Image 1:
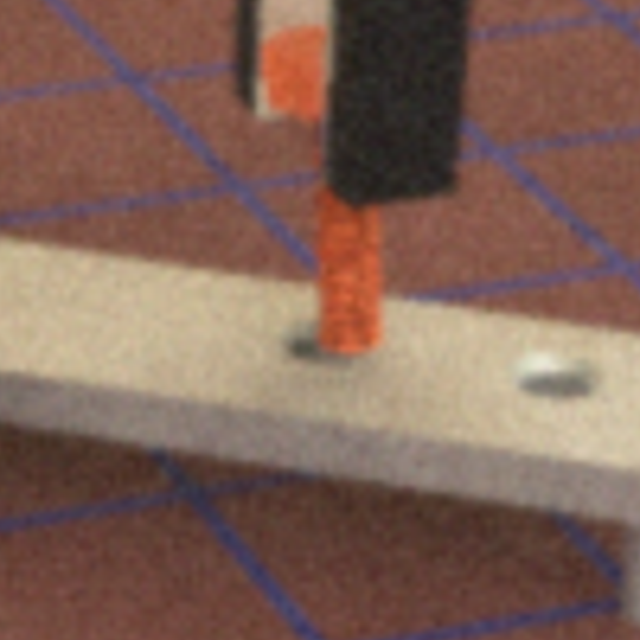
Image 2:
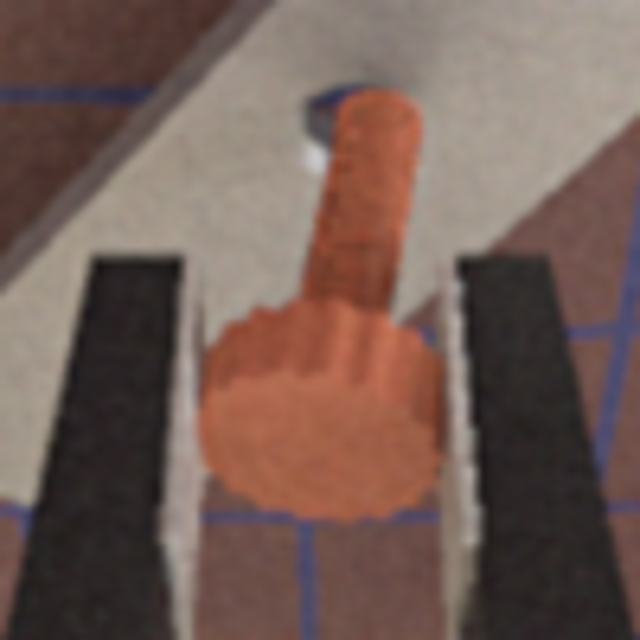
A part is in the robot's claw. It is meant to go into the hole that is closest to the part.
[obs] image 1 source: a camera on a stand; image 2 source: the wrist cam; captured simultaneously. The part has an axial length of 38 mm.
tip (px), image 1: [350, 342]
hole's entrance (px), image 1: [323, 340]
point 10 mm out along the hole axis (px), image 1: [327, 266]
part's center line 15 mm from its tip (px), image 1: [347, 224]
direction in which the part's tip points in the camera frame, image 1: [0.04, 0.99, 0.16]
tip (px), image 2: [381, 118]
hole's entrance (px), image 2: [350, 132]
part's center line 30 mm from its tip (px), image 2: [330, 370]
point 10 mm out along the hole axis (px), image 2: [352, 208]
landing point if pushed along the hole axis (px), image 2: [381, 113]
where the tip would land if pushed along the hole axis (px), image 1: [350, 347]
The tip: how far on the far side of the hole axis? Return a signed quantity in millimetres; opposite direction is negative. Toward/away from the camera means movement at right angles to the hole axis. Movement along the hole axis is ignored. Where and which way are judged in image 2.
-2.3
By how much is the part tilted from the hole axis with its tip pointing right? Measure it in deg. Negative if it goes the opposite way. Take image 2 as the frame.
9
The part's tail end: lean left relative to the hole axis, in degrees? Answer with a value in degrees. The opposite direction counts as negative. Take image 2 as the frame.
9
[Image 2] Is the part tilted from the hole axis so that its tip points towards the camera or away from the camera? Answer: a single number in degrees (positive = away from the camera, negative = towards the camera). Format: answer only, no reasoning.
0
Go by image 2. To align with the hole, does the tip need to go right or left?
left
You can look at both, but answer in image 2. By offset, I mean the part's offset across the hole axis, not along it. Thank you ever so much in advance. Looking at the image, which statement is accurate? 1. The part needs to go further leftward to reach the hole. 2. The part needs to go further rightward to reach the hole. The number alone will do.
1
